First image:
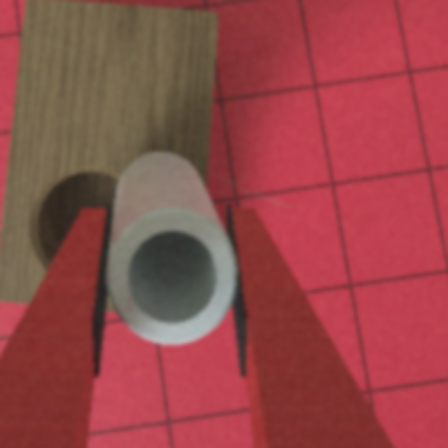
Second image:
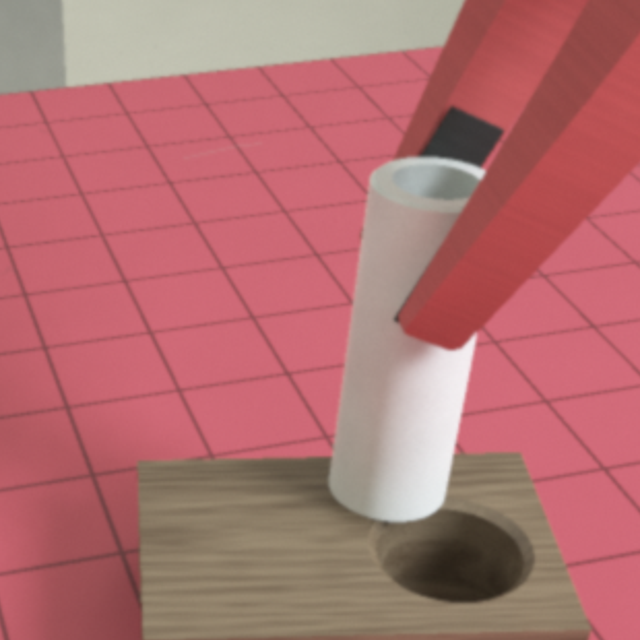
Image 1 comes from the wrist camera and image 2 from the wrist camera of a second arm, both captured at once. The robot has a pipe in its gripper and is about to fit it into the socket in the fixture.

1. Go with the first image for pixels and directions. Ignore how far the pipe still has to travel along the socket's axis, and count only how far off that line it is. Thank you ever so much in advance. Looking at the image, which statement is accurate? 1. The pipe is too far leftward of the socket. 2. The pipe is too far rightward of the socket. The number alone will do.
2
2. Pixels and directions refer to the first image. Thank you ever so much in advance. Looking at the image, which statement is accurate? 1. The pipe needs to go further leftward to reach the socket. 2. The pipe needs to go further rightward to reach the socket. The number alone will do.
1
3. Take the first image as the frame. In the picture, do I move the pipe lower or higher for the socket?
Move it lower in the picture.
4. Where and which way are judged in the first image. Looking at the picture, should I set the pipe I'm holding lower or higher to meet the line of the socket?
lower
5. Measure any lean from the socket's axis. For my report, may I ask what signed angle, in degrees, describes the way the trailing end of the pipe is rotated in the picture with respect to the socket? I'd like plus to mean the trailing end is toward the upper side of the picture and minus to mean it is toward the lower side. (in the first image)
-3°
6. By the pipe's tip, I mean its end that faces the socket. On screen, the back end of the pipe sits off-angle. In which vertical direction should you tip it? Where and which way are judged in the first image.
Up
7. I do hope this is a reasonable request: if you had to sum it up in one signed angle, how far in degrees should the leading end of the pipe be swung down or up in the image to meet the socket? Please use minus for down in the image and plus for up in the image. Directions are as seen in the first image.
-3°
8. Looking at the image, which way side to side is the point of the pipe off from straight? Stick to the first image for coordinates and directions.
Left
